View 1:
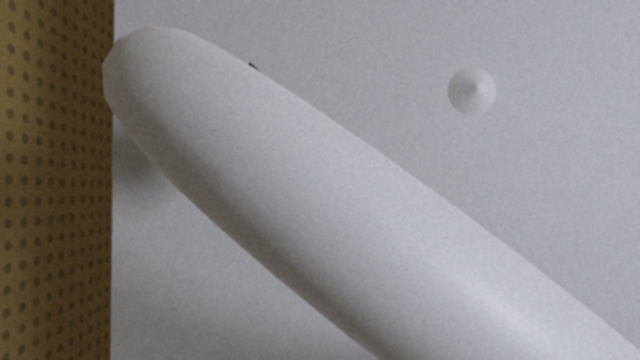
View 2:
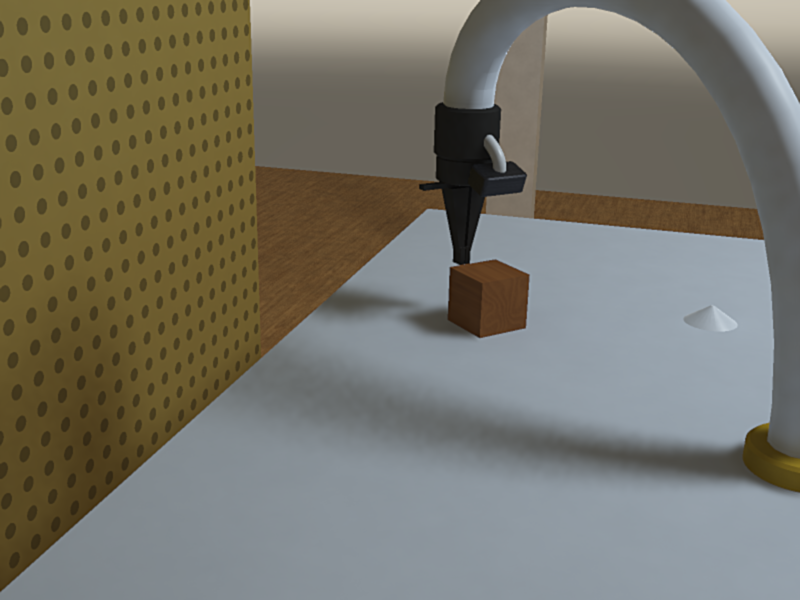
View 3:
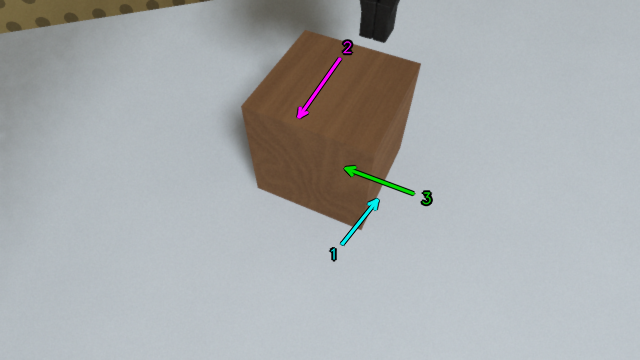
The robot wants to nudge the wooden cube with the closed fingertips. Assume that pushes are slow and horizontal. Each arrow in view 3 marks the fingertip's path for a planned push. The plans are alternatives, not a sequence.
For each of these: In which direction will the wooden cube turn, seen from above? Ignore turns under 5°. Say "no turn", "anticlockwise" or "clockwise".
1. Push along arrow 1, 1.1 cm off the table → anticlockwise
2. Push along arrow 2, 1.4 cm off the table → anticlockwise
